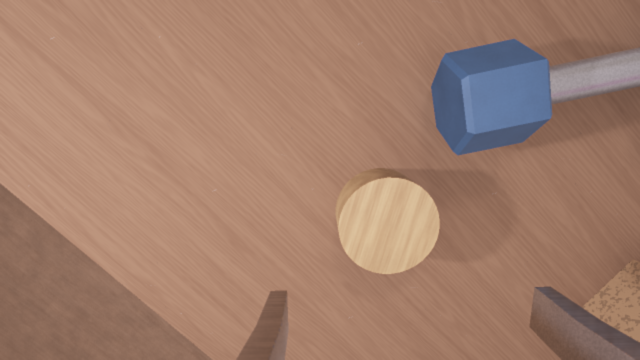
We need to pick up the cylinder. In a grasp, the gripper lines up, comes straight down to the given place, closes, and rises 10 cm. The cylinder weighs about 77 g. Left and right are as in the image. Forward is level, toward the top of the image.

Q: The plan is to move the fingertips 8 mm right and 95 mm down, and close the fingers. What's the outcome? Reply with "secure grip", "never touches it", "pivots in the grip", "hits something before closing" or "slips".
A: secure grip

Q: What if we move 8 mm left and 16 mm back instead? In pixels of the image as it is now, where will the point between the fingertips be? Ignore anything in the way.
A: (389, 343)

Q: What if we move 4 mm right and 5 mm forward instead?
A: (420, 298)

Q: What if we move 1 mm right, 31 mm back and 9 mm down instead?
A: (402, 356)

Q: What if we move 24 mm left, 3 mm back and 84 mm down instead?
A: (340, 241)
